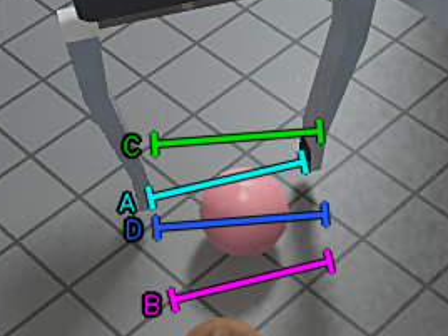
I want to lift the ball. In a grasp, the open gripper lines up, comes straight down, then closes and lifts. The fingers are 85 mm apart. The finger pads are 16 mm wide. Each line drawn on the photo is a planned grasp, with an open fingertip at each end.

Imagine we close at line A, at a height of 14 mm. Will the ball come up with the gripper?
No.
